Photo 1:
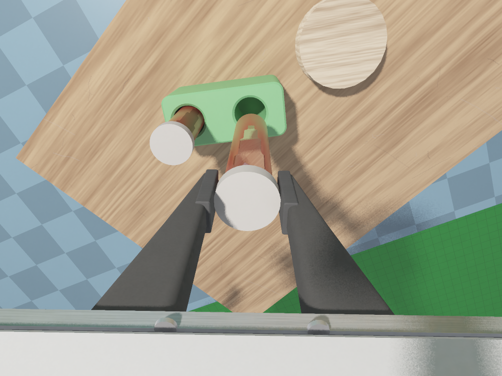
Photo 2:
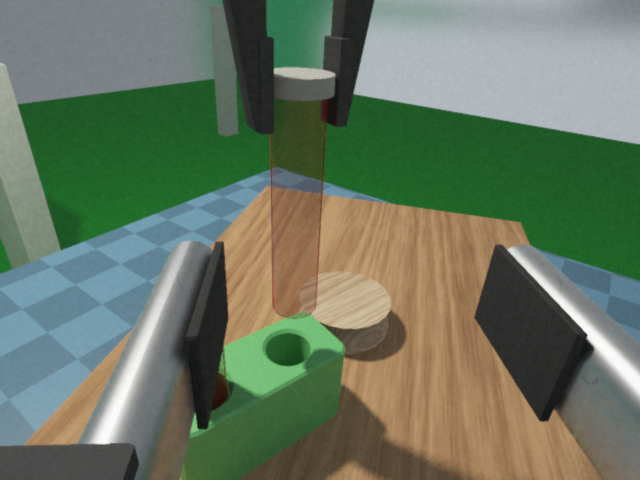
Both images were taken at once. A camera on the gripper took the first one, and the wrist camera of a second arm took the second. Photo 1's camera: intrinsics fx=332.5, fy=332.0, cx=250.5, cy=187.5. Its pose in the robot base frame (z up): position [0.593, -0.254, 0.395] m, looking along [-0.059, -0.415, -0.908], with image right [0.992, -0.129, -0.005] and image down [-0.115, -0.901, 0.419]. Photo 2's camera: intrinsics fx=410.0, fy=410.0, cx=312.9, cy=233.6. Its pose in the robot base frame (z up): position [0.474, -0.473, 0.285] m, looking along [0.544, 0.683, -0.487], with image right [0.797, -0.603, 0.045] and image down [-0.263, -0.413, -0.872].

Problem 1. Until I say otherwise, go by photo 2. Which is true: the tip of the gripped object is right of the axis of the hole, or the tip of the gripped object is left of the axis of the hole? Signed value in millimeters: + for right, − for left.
3.1
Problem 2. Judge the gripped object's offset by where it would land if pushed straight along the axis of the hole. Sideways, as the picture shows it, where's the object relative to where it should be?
Too far right
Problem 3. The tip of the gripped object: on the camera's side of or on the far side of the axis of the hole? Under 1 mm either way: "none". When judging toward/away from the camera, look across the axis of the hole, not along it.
Camera's side
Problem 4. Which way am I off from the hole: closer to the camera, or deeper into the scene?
Closer to the camera.
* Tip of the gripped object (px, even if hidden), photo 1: [251, 129]
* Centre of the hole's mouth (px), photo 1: [250, 113]
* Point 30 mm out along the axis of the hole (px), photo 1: [250, 121]
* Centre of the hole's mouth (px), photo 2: [288, 346]
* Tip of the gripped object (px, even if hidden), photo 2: [294, 305]
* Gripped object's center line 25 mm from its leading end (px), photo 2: [295, 269]
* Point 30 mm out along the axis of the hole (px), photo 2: [289, 309]
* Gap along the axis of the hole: 35.9 mm
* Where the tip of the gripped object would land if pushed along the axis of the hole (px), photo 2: [293, 350]
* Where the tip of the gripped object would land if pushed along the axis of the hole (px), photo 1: [251, 118]
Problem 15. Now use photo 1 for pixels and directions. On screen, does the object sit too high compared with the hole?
No
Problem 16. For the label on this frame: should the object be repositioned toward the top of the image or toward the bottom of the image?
Top
